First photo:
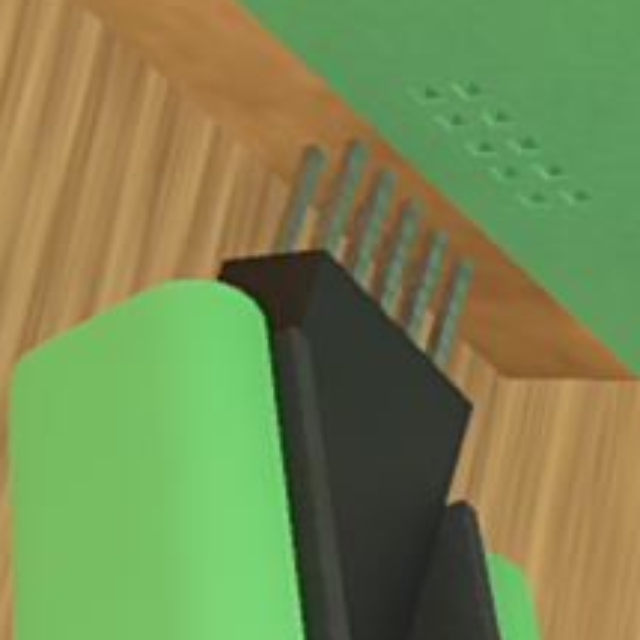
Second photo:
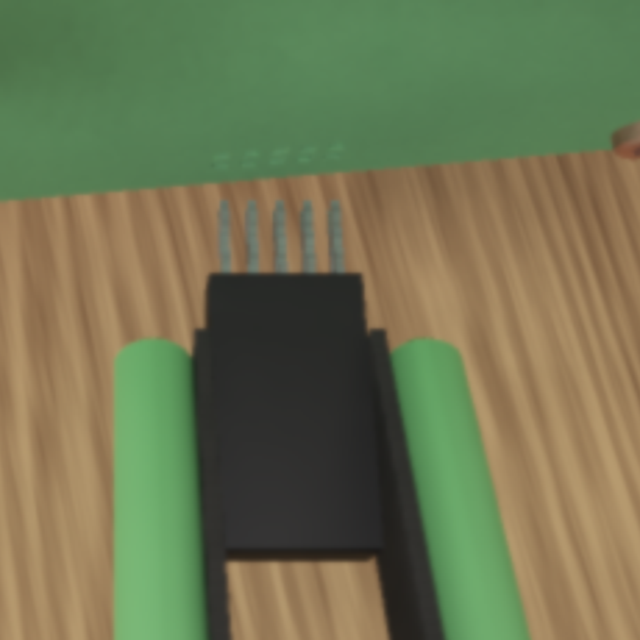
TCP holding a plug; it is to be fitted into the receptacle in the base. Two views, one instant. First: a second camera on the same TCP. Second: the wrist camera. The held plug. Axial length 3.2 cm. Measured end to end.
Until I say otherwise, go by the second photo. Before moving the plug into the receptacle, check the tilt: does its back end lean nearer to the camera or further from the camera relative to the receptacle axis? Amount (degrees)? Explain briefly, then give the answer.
If it were straight, the plug would be seen about 73° from end-on
It's seen about 68° from end-on
Its back end leans 73 - 68 = 5° nearer to the camera, so its tip points further from the camera
So: nearer, 5°
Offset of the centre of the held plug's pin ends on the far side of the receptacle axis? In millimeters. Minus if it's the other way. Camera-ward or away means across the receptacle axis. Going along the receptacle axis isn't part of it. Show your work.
The second photo: tip at (277, 206), receptacle at (278, 156)
The first photo: tip at (389, 205), receptacle at (502, 147)
Let g be the gap along the axis, d the offset away from the second photo's camera, and s the offset to the right in the second photo
s ≈ -0.7 mm
In the second photo it looks 4.6 mm out along the axis: 0.95 g + 0.33 d = 4.6
In the first photo it looks -4.6 mm across the axis (right is positive): -0.67 d + 0.74 s = -4.6
Solving: g = 2.7 mm, d = 6.1 mm
So: +6.1
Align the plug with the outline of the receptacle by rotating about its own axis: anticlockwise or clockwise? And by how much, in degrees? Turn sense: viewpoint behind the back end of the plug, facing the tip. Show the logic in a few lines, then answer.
Across its tip, its midline runs from (218, 206) to (336, 206)
Matched to the receptacle, that would run from (218, 206) to (336, 206)
So it's rolled about 0°
So: 0°
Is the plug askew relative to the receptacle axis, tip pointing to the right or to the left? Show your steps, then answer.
Tip at (277, 206)
30 mm back along its center line: (294, 538)
If it were straight, that would be at (323, 539)
The difference has a component of 28.3 px to the left
At about 11.87 px/mm, that's 28.3 / 11.87 = 2.4 mm
Its back end leans asin(2.4 / 30) = 5° that way, so its tip points to the right
So: right
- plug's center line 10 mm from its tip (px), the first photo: (337, 374)
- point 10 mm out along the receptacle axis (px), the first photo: (451, 329)
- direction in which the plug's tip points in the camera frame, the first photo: [0.34, -0.79, 0.51]
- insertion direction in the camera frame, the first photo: [0.33, -0.85, 0.41]
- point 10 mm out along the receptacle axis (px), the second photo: (293, 264)
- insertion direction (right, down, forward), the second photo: [-0.09, -0.94, 0.33]
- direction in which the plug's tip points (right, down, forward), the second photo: [0.00, -0.92, 0.40]
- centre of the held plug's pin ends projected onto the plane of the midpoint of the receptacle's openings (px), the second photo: (274, 178)
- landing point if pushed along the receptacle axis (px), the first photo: (404, 157)
